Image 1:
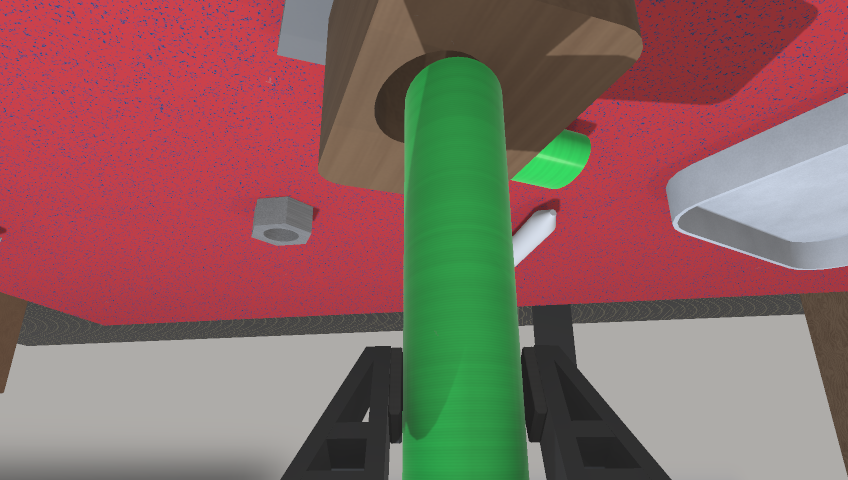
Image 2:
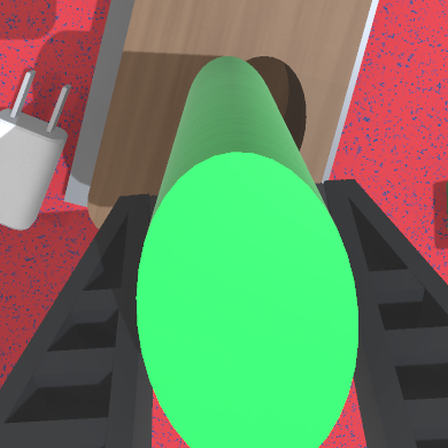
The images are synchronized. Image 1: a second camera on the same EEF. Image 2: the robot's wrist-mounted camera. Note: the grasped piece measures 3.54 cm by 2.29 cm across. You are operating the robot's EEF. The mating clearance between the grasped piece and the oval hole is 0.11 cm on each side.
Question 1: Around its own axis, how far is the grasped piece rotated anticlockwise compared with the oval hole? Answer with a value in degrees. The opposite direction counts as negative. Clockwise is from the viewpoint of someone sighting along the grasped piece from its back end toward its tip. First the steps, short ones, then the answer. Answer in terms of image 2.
Across its tip, its midline runs from (185, 130) to (276, 123)
Matched to the oval hole, that would run from (186, 115) to (275, 138)
So it's rolled about 19° anticlockwise
Final answer: 19
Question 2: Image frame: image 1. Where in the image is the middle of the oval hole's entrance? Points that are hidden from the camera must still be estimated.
(429, 103)
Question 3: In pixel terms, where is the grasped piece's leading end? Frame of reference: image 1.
(453, 107)
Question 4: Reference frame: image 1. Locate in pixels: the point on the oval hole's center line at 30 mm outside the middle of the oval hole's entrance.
(431, 220)
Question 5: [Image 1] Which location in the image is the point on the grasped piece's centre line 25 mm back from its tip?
(456, 202)
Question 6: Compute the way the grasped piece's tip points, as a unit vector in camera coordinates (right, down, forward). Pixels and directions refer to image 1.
[-0.01, -0.93, 0.37]
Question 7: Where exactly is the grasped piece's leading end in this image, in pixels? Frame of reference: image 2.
(230, 126)
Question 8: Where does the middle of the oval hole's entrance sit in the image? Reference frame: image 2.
(253, 129)
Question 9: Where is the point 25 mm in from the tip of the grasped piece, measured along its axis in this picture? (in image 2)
(232, 150)
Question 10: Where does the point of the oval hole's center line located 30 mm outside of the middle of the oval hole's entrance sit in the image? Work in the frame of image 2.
(261, 160)
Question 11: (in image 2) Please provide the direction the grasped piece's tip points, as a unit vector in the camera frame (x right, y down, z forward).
[0.04, -0.10, 0.99]
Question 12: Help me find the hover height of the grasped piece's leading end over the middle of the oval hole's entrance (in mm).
0.1
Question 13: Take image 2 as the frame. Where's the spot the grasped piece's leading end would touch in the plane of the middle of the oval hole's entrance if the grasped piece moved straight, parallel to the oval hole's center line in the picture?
(230, 126)
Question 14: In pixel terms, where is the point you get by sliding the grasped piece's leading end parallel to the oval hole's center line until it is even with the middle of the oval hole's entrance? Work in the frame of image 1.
(453, 106)
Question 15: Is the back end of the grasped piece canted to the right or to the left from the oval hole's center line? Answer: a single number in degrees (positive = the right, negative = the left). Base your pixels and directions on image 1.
0
